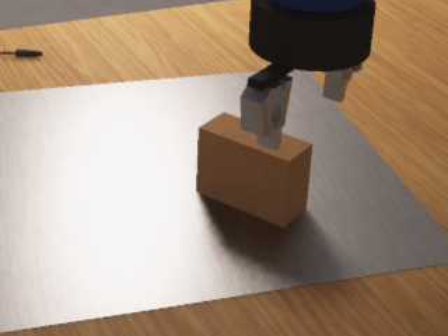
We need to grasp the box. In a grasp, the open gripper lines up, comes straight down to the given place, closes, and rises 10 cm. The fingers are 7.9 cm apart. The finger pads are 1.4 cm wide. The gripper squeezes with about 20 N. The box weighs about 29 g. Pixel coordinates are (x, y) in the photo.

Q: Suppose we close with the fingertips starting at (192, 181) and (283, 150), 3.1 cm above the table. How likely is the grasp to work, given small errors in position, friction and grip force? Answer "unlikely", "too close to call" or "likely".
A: likely
